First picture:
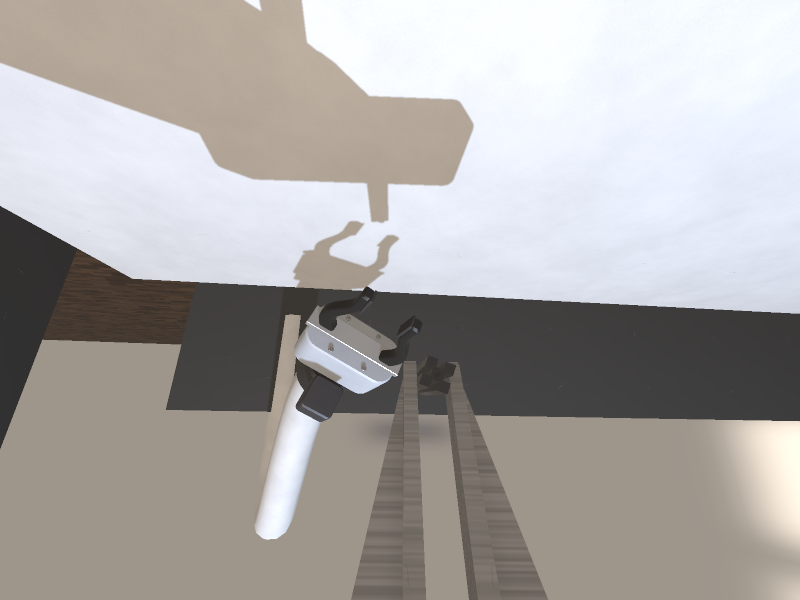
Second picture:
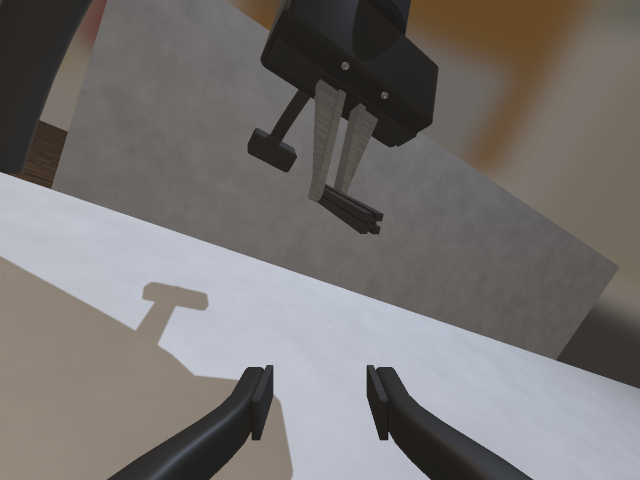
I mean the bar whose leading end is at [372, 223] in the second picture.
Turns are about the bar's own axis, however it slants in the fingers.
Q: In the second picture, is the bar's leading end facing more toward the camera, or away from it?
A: toward
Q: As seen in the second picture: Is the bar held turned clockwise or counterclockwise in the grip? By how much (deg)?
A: counterclockwise, 19 degrees
